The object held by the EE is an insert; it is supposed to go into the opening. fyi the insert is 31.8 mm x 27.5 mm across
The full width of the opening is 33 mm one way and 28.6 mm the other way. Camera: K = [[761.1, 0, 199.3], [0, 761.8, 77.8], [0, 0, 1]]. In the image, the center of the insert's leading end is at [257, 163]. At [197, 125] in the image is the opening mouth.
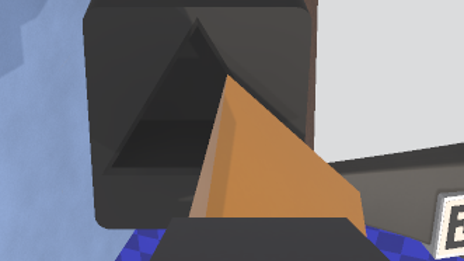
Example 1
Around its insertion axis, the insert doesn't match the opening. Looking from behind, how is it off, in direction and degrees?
Counter-clockwise by 17°

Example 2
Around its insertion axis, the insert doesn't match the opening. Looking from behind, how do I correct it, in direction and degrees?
Clockwise by 17°

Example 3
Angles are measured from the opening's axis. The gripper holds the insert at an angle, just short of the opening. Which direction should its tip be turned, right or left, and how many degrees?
Left, 6 degrees

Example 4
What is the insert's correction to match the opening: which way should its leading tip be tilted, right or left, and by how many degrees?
Left, 6 degrees

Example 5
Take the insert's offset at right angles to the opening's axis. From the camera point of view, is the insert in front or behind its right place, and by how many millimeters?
Behind, 3.6 mm

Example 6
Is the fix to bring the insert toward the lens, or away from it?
Toward the lens, 3.6 mm.

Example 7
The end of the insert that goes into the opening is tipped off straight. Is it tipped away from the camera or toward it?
toward

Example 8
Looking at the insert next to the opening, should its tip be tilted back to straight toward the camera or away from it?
Its tip should be tilted back away from the camera.
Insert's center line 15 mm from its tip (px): [254, 214]
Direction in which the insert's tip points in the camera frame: [0.10, -0.44, 0.89]
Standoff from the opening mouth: 9.0 mm
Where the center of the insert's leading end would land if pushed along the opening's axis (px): [254, 138]
